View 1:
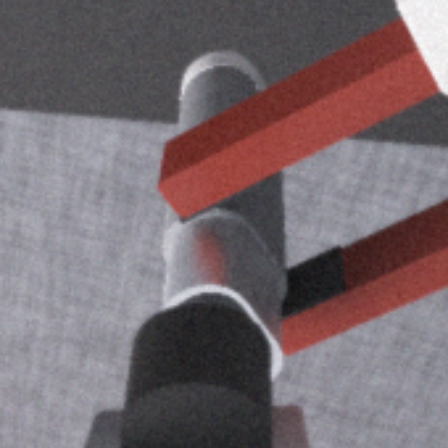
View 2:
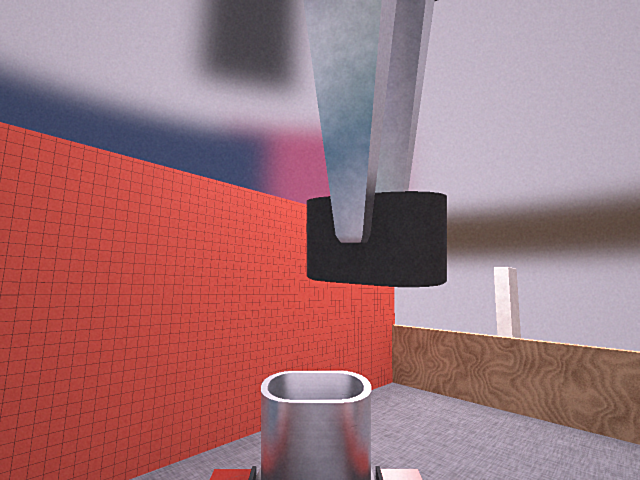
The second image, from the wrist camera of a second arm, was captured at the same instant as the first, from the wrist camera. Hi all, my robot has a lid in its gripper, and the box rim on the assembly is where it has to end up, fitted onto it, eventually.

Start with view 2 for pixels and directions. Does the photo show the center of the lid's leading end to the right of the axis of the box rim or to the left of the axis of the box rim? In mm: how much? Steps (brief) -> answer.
Leading end at [373, 278], box rim at [315, 384]
Gap along the axis ≈ 26.2 mm
Pushed straight on, it lands at [372, 395]
Its miss has a component of 57.0 px right
Scale that way ≈ 4.32 px/mm
Offset = 57.0 / 4.32 = 13.2 mm
Answer: 13.2 mm right

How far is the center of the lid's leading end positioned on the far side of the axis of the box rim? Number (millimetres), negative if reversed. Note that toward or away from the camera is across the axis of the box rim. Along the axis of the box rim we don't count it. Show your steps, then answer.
View 2: leading end at [373, 278], box rim at [315, 384]
View 1: leading end at [202, 381], box rim at [223, 340]
Let g be the gap along the axis, d the offset away from view 2's camera, and s the offset to the right in view 2
s ≈ 13.2 mm
In view 2 it looks 21.7 mm out along the axis: 0.91 g + 0.41 d - 0.04 s = 21.7
In view 1 it looks -2.8 mm across the axis (right is positive): -0.88 d - 0.47 s = -2.8
Solving: g = 26.2 mm, d = -3.9 mm
Answer: -3.9

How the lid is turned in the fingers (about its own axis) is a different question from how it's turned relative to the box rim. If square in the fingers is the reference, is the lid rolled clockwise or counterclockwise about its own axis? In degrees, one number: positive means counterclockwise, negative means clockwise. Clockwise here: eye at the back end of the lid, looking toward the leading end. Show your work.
Across its leading end, its midline runs from [314, 274] to [446, 283]
Square in the fingers, that would run from [313, 274] to [446, 283]
So it's rolled about 2° clockwise
Answer: -2

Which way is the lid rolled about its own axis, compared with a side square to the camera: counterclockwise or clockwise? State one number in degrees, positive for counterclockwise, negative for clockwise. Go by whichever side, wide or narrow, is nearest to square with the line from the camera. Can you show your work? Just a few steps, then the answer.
Across its leading end, its midline runs from [314, 274] to [446, 283]
Square to the camera, that would run from [306, 277] to [445, 280]
So it's rolled about 21° clockwise
Answer: -21

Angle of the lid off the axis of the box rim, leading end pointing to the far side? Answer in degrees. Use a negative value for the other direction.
0

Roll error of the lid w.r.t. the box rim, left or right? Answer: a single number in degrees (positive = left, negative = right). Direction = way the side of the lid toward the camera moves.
31
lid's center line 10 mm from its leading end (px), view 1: [200, 427]
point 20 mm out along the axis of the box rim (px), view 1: [219, 417]
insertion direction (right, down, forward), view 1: [-0.01, -0.60, 0.80]
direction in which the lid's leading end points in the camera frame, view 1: [-0.01, -0.60, 0.80]
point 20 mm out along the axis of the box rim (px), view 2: [315, 301]
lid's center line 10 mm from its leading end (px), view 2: [373, 233]
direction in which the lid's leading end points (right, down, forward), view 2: [0.00, 1.00, 0.01]
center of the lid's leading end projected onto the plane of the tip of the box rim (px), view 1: [209, 280]
